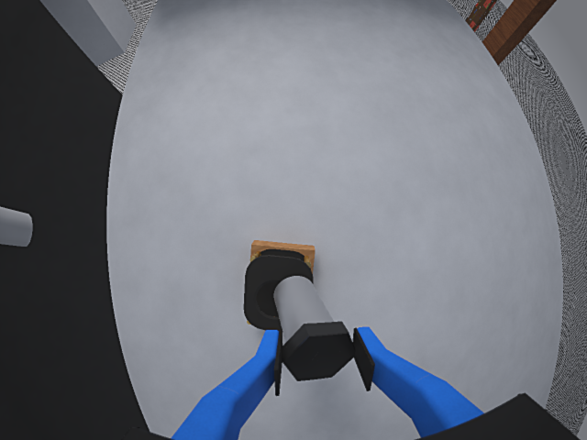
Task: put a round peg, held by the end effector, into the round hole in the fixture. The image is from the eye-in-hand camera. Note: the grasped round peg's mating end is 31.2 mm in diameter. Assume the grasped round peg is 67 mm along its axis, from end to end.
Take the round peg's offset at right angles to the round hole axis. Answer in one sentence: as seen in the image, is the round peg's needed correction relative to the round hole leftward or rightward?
Its needed correction is leftward.
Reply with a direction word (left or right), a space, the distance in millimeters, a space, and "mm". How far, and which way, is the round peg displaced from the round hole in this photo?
right 14.3 mm
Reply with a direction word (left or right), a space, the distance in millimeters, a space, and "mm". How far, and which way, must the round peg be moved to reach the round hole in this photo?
left 14.3 mm
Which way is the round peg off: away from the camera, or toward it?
toward
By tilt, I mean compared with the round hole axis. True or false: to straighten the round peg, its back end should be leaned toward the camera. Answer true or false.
true
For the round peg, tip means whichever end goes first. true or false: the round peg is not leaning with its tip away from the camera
true
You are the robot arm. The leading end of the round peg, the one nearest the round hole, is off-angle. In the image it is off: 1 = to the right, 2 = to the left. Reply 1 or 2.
2
